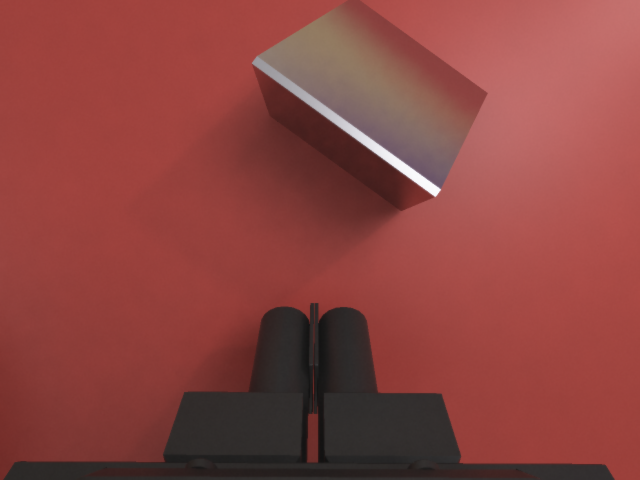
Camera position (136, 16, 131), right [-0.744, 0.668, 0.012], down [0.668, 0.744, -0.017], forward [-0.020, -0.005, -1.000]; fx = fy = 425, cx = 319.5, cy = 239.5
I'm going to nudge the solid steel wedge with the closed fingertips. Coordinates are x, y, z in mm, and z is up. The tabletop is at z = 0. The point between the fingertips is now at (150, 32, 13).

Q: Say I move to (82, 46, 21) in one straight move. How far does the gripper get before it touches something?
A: All the way

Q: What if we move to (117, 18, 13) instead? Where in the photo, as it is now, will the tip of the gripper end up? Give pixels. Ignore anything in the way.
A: (366, 208)
